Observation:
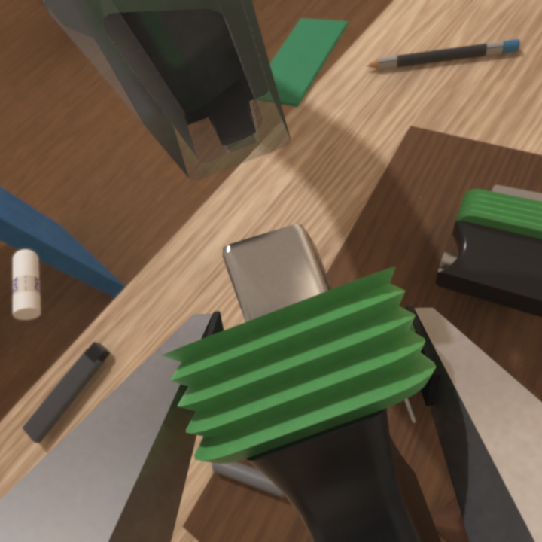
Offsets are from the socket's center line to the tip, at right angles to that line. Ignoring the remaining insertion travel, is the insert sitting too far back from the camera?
Yes.
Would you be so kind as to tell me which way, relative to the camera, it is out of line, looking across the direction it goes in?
Away from the camera
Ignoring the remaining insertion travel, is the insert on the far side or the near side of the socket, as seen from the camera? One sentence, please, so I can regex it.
It is on the far side.
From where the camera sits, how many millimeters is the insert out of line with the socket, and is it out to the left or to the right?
2.9 mm, to the right
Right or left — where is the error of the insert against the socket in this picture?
Right
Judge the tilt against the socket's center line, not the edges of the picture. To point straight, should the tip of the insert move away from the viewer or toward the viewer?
away
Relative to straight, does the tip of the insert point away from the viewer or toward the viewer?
toward
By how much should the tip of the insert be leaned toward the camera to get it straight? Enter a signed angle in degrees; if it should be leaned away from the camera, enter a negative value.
-12°
